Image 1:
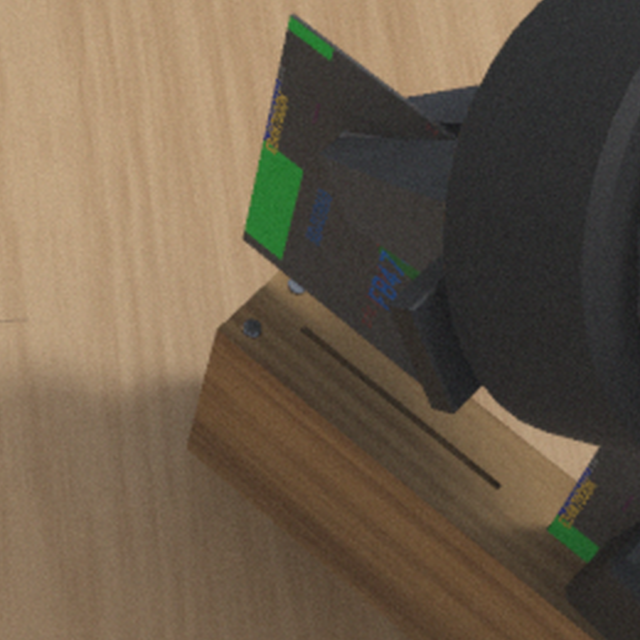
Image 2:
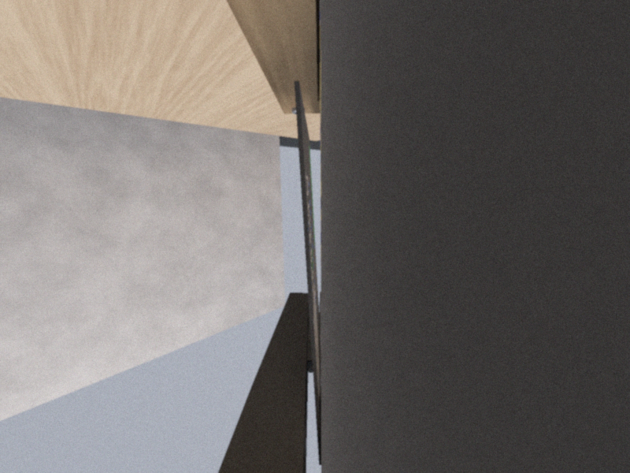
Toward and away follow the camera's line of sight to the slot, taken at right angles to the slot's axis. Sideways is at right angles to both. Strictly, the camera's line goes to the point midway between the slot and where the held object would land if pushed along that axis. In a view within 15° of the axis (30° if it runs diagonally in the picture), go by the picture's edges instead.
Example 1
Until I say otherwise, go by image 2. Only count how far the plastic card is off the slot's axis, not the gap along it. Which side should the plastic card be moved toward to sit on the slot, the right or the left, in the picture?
right
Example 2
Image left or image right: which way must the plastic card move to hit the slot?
Image right
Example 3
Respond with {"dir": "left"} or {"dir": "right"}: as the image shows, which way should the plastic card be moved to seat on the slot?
{"dir": "right"}
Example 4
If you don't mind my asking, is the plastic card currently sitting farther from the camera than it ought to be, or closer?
farther
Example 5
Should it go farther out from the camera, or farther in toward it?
Farther in toward the camera, 22.7 mm.
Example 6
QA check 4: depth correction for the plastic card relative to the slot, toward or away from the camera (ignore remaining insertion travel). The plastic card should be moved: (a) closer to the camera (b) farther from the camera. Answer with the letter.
a
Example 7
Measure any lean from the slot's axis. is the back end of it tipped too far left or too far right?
right
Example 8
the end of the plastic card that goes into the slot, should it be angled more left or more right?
right
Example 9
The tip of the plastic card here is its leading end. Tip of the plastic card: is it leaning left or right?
Left.
